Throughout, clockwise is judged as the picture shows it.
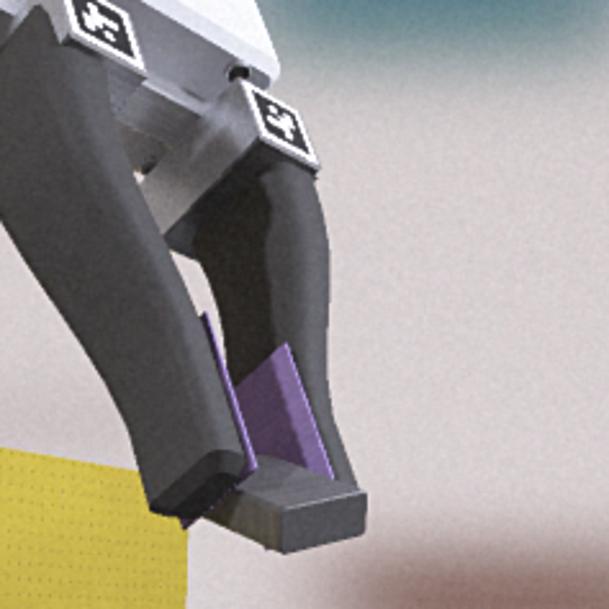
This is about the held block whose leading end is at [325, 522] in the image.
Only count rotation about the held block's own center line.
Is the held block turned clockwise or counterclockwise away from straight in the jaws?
Counterclockwise
